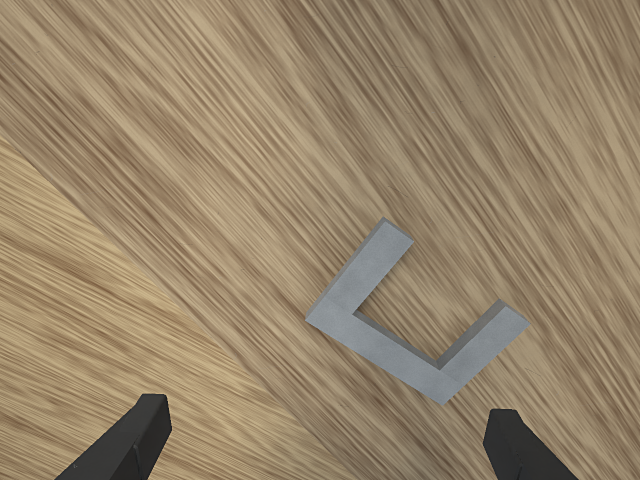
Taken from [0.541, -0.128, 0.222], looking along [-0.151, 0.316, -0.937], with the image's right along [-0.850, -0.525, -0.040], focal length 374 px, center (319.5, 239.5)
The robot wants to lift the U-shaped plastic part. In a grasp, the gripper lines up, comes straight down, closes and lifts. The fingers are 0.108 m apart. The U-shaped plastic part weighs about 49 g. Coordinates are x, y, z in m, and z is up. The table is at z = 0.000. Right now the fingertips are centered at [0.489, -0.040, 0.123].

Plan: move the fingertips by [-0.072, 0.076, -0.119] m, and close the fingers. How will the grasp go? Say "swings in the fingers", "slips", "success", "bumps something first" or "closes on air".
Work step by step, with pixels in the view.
Open fingertips: [285, 395] and [432, 402]
Their height above the table: 0.004 m
Way in: a finger hits the U-shaped plastic part at [447, 400].
Answer: bumps something first

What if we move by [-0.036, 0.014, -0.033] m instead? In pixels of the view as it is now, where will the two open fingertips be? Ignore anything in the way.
[259, 410] and [500, 420]

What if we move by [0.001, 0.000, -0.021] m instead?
[190, 370] and [463, 381]
